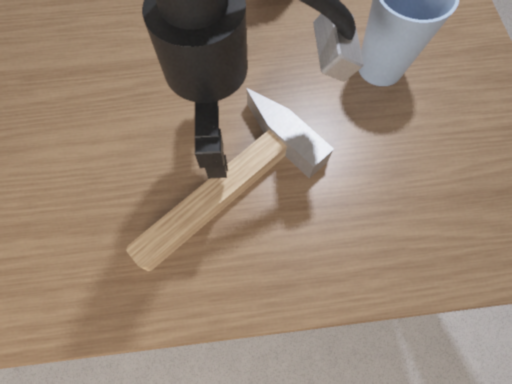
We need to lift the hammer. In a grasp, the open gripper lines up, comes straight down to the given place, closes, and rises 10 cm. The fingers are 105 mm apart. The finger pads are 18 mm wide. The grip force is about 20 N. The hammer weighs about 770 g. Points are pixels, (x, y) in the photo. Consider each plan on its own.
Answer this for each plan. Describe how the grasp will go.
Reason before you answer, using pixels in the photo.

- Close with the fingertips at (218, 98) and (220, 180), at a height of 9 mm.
Way in: a finger hits the hammer at (229, 175).
Answer: A finger hits the hammer on the way in.

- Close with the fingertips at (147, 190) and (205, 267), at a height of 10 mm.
Way in: clear.
The fingers overlap it by 13 mm from their tips.
Width at the pads: 28 mm
Once gripped, the pads press on it head-on.
Weight: about 770 g
Center of mass: (282, 141), 148 mm horizontally from the middle of where it's gripped
That's more twist than the pads can resist.
Answer: It swings in the fingers, since they grip too far from its center of mass.
